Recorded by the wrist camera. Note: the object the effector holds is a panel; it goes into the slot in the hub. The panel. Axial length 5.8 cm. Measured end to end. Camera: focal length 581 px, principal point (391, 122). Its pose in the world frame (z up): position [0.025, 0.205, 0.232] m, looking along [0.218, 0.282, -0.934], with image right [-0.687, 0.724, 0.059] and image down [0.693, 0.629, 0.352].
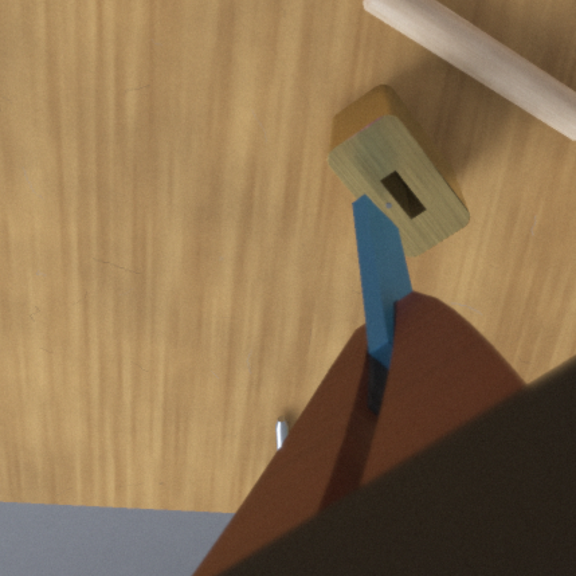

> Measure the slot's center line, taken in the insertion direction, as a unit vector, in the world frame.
[0.00, 0.00, -1.00]
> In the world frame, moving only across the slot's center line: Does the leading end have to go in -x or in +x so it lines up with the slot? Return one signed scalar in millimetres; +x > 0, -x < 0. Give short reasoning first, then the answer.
Move right ≈ 9.5 mm, along [-0.76, 0.65, 0.00]
Move away from the camera ≈ 1.1 mm, along [0.65, 0.76, 0.00]
x: 9.5 × -0.76 + 1.1 × 0.65 = -6.5 mm
=> -6.5
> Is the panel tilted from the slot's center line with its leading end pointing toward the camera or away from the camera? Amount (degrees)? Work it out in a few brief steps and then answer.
If it were straight, the panel would be seen about 30° from end-on
It's seen about 34° from end-on
Its back end leans 34 - 30 = 4° away from the camera, so its leading end points toward the camera
=> Toward, 4 degrees
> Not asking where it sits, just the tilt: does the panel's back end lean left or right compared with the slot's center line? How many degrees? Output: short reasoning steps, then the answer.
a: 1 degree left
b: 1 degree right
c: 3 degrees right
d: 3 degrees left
Leading end at (375, 215)
30 mm back along its center line: (386, 280)
If it were straight, that would be at (379, 274)
The difference has a component of 6.6 px right
At about 3.9 px/mm, that's 6.6 / 3.9 = 1.7 mm
Its back end leans asin(1.7 / 30) = 3° that way, so its leading end points left
=> c
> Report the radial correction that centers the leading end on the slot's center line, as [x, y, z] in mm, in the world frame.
[-6.5, 7.0, 0.0]
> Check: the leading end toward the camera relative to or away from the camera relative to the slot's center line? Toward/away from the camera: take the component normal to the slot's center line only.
Toward
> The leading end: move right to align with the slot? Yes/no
Yes
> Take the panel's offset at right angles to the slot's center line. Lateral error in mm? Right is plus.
-9.5 mm
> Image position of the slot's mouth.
(403, 195)
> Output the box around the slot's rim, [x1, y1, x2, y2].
[379, 170, 426, 219]
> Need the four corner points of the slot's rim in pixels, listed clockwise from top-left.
(379, 180), (395, 170), (426, 209), (411, 219)
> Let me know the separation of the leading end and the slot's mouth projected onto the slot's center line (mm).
12.6 mm
